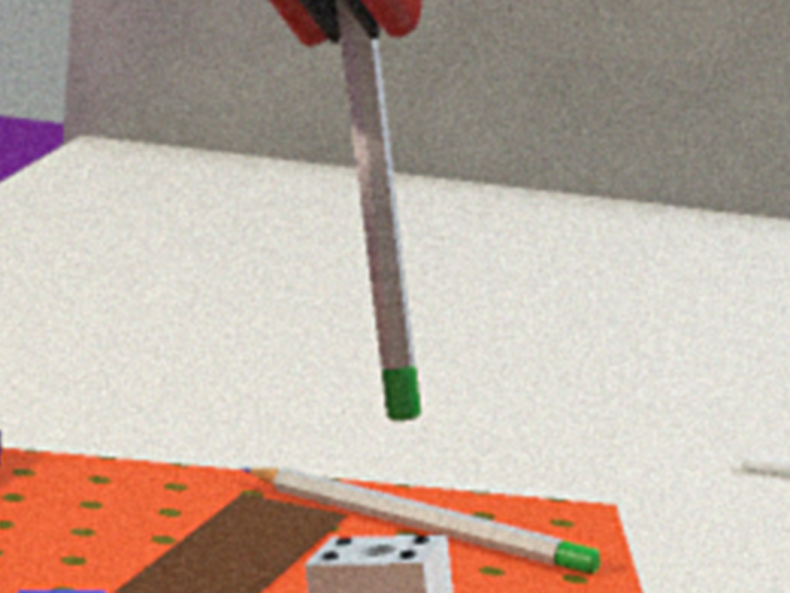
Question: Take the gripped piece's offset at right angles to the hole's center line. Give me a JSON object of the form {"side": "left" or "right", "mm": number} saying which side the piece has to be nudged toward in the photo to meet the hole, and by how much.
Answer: {"side": "left", "mm": 10.8}
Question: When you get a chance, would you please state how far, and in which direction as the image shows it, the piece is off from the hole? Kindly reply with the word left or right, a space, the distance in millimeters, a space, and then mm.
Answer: right 10.8 mm
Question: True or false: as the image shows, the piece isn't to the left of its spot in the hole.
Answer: True
